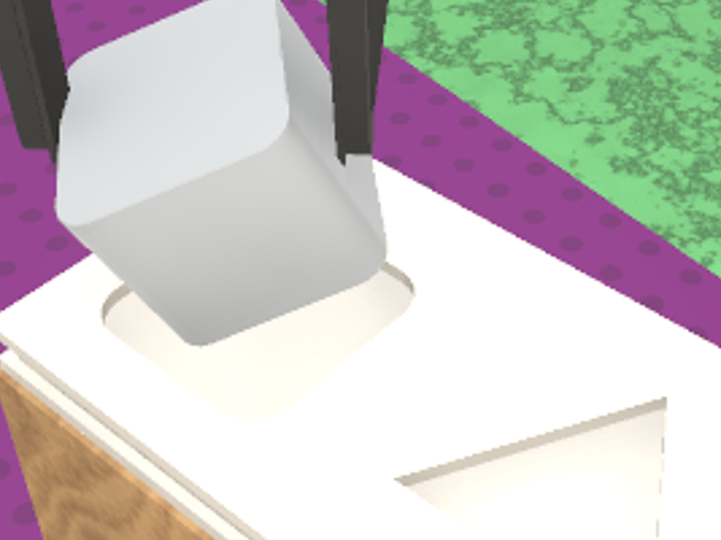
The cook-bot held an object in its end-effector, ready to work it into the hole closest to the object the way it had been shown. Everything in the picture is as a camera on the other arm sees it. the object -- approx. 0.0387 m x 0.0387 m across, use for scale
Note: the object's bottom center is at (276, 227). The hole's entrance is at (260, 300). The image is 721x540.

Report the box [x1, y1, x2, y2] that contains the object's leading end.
[175, 109, 393, 357]

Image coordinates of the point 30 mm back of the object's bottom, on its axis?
(188, 121)

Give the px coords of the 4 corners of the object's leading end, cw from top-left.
(175, 188), (363, 109), (393, 272), (181, 357)

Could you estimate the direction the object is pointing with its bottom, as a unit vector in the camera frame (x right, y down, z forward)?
[0.33, 0.61, 0.72]

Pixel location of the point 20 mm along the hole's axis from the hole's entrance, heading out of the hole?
(249, 214)

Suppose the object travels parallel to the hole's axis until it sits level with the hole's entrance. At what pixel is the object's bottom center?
(281, 273)

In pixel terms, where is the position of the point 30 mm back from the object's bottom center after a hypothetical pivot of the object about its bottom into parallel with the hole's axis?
(261, 87)

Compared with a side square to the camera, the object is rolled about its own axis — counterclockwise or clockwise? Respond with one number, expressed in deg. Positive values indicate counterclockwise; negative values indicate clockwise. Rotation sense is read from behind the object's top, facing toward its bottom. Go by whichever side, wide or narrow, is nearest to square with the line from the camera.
-24

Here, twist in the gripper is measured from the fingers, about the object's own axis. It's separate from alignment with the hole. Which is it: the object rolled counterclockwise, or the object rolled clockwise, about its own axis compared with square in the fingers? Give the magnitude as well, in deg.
counterclockwise, 12 degrees

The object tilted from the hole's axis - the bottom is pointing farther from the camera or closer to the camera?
farther

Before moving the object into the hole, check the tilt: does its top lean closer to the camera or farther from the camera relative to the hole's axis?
closer

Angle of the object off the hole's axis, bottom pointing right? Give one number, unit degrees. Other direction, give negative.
23

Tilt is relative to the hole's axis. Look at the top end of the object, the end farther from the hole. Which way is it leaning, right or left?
Left

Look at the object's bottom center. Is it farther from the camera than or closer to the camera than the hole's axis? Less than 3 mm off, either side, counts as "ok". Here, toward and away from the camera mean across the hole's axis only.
farther

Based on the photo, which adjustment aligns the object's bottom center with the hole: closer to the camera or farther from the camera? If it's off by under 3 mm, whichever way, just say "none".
closer

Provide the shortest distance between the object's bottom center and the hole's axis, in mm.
7.5 mm
